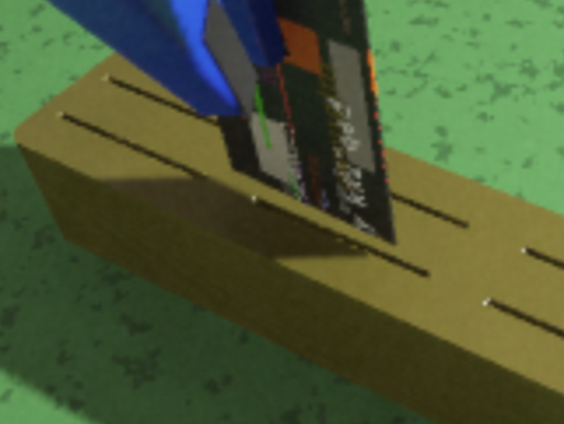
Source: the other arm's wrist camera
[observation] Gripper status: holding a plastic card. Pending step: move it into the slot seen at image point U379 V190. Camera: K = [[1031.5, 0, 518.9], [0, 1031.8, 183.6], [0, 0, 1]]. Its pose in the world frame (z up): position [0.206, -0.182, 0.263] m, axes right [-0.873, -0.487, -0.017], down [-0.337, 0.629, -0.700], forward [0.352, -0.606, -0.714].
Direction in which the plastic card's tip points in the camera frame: [0.01, 0.72, 0.70]
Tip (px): x=311, y=205

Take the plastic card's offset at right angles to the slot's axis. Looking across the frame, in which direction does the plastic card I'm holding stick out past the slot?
To the left.

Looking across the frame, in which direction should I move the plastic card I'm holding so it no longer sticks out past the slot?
To the right.

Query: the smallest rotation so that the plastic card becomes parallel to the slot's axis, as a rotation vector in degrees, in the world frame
[-1, 0, 0]

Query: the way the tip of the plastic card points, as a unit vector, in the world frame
[0.00, 0.02, -1.00]
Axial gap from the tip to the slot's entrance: 3 mm

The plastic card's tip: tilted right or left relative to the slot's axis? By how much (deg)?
Left, 1°
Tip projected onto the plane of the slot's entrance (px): x=313, y=214

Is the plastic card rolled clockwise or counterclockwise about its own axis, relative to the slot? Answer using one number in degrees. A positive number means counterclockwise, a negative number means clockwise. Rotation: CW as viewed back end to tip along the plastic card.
-2

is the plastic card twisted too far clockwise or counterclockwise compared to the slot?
clockwise

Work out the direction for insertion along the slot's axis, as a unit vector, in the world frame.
[0.00, 0.00, -1.00]
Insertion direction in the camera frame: [0.02, 0.70, 0.71]
